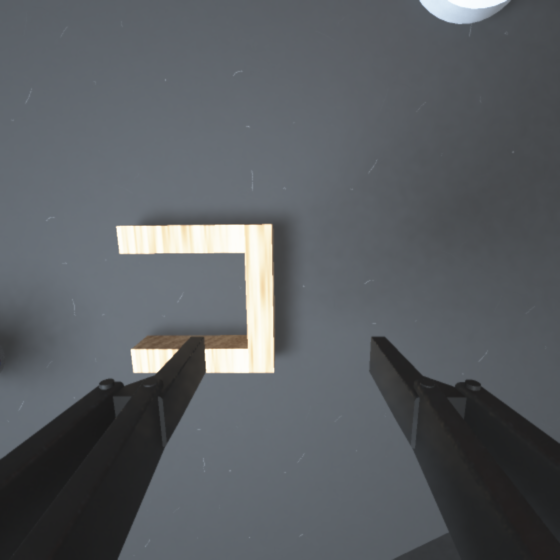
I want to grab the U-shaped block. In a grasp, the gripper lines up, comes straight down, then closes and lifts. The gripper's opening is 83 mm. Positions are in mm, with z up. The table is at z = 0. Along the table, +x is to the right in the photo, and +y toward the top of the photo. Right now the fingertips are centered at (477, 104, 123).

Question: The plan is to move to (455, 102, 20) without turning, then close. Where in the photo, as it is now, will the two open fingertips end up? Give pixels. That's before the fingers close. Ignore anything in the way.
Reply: (211, 302) and (310, 301)

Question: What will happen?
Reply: It's held firmly, and lifts cleanly.
